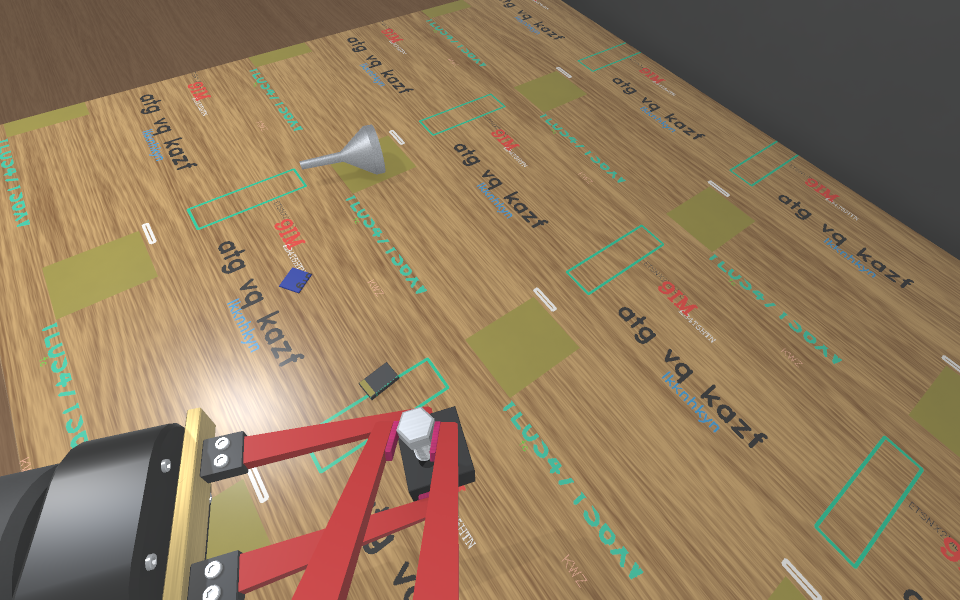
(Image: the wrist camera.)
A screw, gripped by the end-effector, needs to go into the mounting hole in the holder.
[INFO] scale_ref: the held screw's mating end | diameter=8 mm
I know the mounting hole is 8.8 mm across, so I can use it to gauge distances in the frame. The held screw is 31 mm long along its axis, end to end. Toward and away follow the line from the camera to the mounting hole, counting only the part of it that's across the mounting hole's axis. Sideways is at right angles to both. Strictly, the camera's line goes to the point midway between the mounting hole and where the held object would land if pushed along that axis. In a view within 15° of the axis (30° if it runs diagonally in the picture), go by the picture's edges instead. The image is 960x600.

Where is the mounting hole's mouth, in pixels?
(427,458)
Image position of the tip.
(424,452)
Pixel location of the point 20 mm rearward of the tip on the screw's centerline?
(418,434)
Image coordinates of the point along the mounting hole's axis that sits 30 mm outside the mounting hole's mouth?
(419,433)
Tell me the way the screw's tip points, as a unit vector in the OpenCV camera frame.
[0.01, 0.63, 0.78]
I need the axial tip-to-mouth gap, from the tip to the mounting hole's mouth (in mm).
11.7 mm
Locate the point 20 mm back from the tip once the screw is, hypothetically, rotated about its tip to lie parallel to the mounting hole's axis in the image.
(418,434)
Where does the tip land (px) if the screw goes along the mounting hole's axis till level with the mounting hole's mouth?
(427,460)
